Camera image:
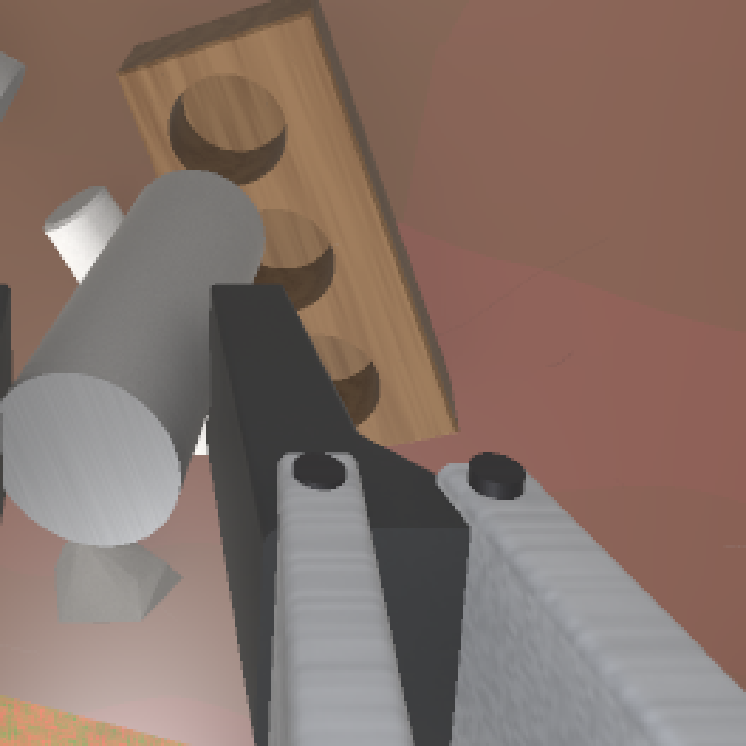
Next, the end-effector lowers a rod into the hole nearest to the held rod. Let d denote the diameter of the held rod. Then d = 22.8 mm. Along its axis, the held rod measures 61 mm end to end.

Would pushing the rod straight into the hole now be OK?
Not yet. Tilt the rod's back end 4° right, pivoting on its tip. Shift the rod 3.7 mm to the near side. Then push it straight in.
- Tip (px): [196, 233]
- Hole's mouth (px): [226, 131]
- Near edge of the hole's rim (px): [243, 77]
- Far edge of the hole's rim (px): [210, 183]
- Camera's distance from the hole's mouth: 21.1 cm
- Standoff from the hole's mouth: 39.2 mm
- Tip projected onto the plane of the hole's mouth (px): [222, 148]
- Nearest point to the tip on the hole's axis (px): [201, 213]
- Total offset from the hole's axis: 3.8 mm
